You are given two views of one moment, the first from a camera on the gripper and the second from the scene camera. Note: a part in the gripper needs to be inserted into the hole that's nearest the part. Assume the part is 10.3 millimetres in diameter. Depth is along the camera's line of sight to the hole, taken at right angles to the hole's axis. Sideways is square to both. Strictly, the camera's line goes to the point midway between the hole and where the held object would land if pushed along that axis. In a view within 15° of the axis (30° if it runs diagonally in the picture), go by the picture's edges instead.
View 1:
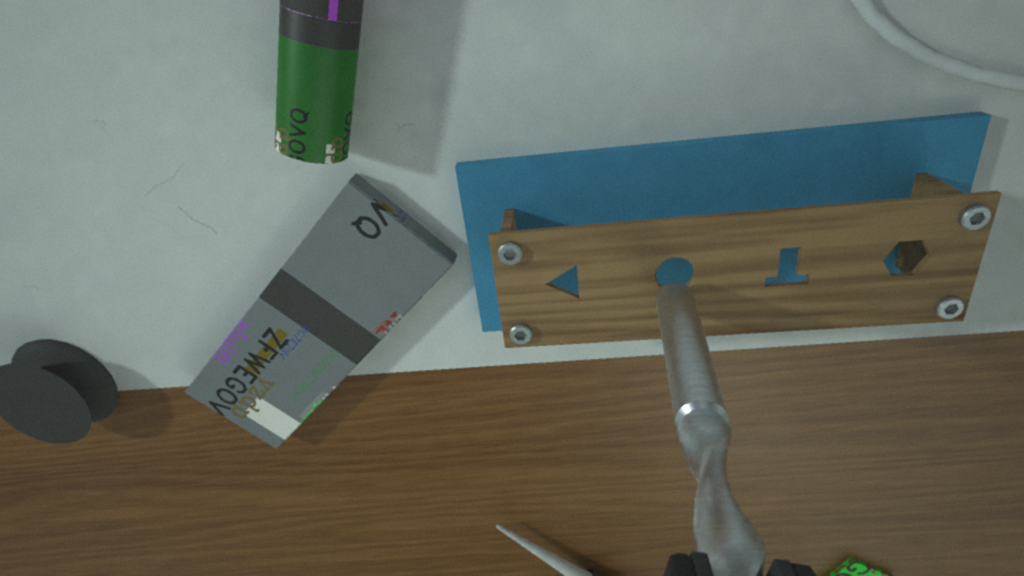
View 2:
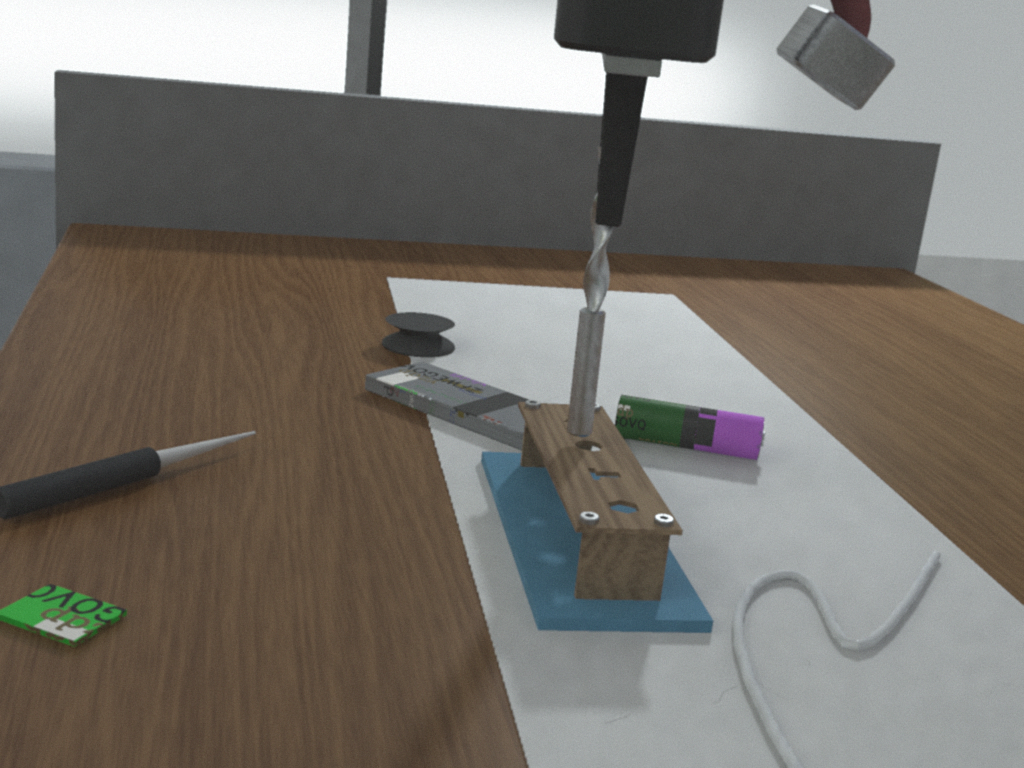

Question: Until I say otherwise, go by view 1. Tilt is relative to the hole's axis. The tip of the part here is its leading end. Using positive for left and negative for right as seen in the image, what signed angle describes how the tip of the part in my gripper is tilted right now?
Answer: -4°
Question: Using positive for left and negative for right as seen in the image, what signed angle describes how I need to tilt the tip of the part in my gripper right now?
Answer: 4°
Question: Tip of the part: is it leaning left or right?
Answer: Right.
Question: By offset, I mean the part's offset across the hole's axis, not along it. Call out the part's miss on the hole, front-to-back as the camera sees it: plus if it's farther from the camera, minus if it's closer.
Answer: +3.9 mm
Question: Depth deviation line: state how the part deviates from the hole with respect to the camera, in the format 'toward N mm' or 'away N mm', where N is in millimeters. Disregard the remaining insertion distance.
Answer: away 3.9 mm
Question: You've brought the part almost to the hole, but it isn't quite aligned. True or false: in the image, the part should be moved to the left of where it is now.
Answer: False
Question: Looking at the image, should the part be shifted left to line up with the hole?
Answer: No
